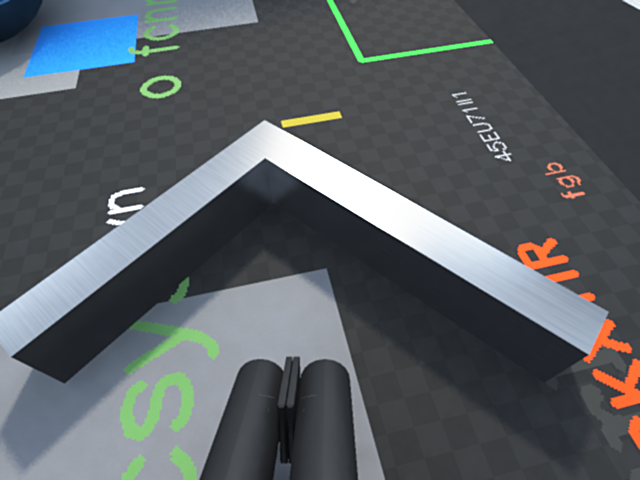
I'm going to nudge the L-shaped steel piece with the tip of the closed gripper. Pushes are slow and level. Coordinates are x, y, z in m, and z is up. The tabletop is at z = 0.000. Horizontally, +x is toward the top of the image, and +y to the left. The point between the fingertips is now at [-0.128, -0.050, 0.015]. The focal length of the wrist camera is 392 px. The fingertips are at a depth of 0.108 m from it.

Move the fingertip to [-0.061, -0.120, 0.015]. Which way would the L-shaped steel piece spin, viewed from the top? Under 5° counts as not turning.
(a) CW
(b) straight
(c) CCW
c

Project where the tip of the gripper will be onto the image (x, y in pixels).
[491, 194]

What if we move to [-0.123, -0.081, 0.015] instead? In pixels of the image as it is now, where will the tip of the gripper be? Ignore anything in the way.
[405, 362]
